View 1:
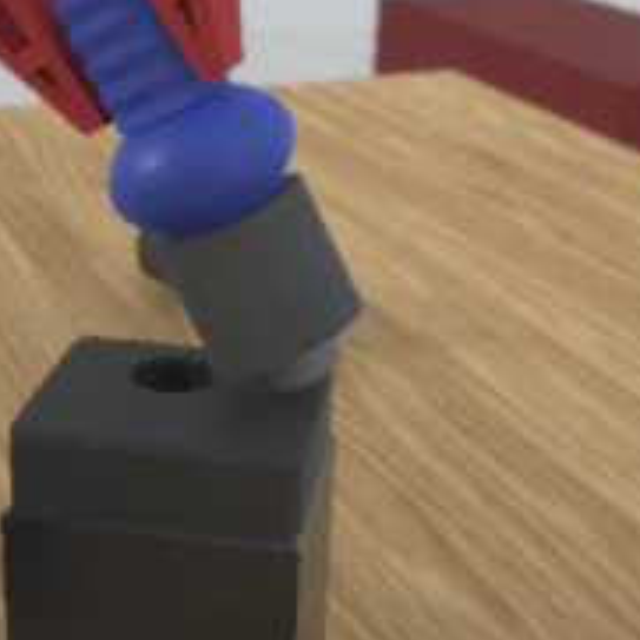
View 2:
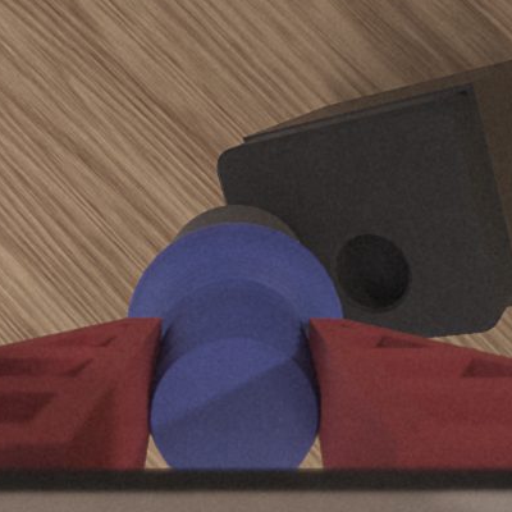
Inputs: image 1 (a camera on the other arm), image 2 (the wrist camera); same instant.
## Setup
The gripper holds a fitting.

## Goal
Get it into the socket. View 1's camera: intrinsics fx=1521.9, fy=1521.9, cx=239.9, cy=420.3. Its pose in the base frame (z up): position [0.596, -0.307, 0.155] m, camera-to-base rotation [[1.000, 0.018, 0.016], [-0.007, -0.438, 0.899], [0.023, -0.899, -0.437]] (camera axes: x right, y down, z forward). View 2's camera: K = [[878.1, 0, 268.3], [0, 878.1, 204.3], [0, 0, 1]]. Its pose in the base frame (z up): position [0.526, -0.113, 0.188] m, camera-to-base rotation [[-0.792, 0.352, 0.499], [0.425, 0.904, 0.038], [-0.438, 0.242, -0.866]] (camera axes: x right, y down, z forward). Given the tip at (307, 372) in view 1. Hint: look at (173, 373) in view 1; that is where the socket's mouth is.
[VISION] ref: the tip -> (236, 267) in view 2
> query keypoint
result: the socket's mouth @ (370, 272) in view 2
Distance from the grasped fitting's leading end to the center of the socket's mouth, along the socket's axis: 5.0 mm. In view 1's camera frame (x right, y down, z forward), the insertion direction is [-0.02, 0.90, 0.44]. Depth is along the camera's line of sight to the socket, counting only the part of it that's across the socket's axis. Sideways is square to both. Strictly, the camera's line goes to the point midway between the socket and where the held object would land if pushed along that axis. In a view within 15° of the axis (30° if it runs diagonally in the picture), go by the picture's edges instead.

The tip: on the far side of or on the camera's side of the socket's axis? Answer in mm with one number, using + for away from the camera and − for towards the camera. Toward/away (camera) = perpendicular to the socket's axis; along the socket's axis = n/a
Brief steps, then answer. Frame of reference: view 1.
View 1: tip at (307, 372), socket at (173, 373)
View 2: tip at (236, 267), socket at (370, 272)
Let g be the gap along the axis, d the offset away from view 1's camera, and s the offset to the right in view 1
s ≈ 20.5 mm
In view 1 it looks 0.3 mm out along the axis: 0.91 g + 0.41 d - 0.02 s = 0.3
In view 2 it looks -16.0 mm across the axis (down is positive): 0.94 d - 0.35 s = -16.0
Solving: g = 5.0 mm, d = -9.4 mm
Final answer: -9.4
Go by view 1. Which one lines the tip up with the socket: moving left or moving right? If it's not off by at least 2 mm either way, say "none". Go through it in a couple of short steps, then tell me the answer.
Tip at (307, 372), socket at (173, 373)
Gap along the axis ≈ 5.0 mm
Pushed straight in, it lands at (306, 402)
Its miss has a component of 133.7 px right
Scale that way ≈ 6.52 px/mm
Offset = 133.7 / 6.52 = 20.5 mm
Final answer: Left
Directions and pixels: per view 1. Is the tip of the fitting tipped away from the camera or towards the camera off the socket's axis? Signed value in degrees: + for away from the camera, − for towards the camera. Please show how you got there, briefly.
If it were straight, the fitting would be seen about 66° from end-on
It's seen about 74° from end-on
Its back end leans 74 - 66 = 8° away from the camera, so its tip points towards the camera
Final answer: -8
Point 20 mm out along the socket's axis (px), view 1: (173, 252)
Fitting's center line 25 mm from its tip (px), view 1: (233, 223)
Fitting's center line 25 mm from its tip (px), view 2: (235, 308)
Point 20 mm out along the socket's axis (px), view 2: (323, 315)
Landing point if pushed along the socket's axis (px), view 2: (249, 259)
